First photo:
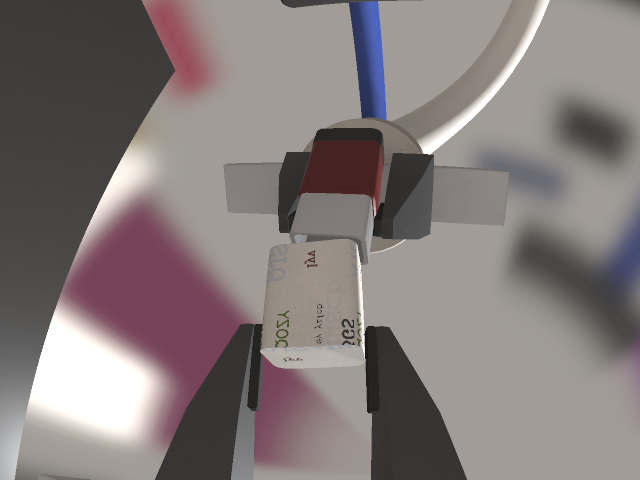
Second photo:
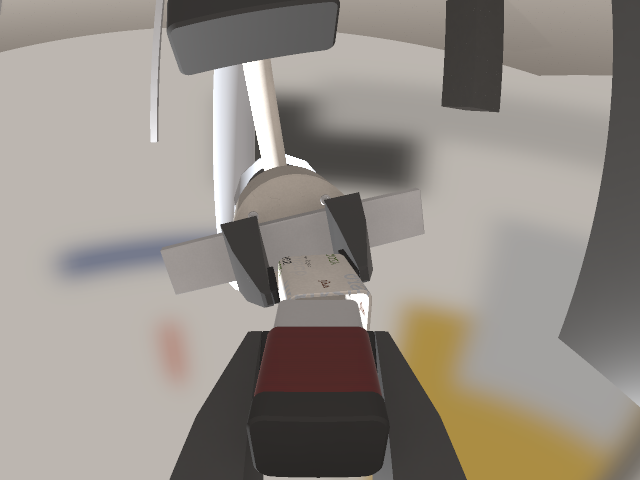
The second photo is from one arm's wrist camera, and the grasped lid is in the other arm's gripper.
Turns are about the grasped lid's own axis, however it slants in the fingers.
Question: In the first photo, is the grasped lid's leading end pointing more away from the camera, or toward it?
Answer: away

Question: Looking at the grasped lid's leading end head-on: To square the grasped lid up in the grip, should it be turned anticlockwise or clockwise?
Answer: anticlockwise
